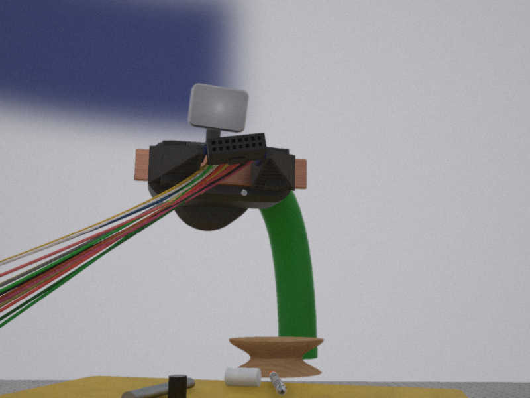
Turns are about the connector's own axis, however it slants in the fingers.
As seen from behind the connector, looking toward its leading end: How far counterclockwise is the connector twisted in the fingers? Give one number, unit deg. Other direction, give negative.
-9
